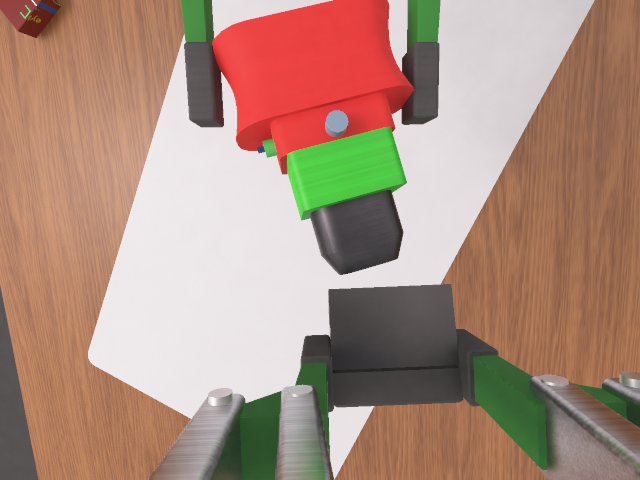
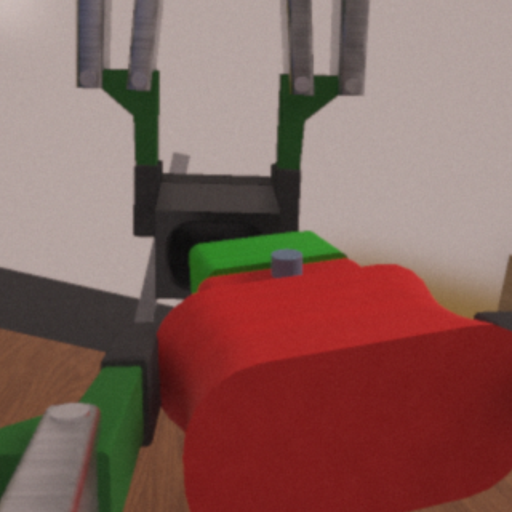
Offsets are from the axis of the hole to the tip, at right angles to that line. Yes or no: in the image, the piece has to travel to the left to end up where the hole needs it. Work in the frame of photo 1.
No
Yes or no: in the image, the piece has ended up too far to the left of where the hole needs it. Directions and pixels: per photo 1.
Yes
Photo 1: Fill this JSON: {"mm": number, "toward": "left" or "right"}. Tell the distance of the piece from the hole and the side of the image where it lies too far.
{"mm": 4.1, "toward": "left"}
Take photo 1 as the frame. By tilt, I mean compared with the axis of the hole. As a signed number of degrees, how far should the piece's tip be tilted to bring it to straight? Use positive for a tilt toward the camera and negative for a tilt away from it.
+11°
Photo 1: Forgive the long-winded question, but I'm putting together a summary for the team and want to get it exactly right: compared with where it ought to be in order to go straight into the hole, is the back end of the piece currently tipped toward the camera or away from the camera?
Toward
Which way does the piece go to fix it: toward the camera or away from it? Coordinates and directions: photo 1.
Away from the camera, 2.1 mm.
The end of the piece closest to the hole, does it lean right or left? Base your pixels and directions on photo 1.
It leans right.
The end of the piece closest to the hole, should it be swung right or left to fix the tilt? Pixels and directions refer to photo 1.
It should be swung left.
